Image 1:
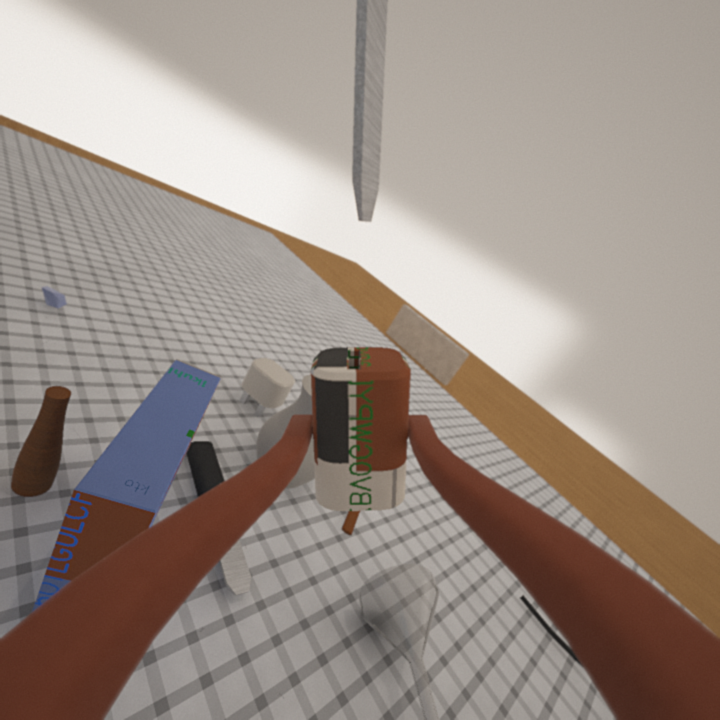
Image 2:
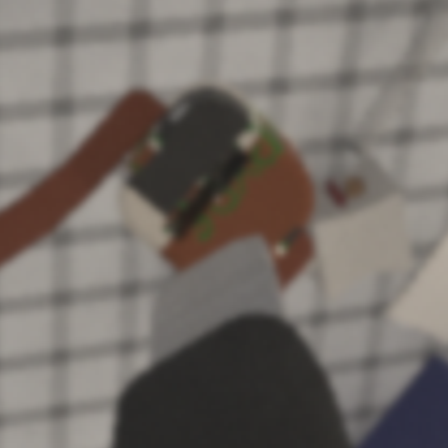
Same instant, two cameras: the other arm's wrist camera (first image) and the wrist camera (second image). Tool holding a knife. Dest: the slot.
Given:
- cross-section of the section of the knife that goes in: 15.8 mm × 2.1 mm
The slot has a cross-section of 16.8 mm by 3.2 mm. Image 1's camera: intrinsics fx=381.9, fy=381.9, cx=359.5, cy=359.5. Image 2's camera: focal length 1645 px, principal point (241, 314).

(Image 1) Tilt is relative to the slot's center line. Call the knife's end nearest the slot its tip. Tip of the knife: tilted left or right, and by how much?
Left by 2°

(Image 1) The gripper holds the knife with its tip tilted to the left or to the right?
The tip is tilted to the left.

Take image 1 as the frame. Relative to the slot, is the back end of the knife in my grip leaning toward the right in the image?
Yes

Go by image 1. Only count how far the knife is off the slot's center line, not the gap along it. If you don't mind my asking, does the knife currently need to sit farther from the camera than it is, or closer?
farther

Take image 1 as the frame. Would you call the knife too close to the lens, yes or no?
Yes

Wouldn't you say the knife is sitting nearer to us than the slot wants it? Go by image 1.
Yes

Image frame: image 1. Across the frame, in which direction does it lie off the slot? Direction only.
right

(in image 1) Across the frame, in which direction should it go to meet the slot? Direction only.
left

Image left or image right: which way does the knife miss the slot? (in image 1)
Image right
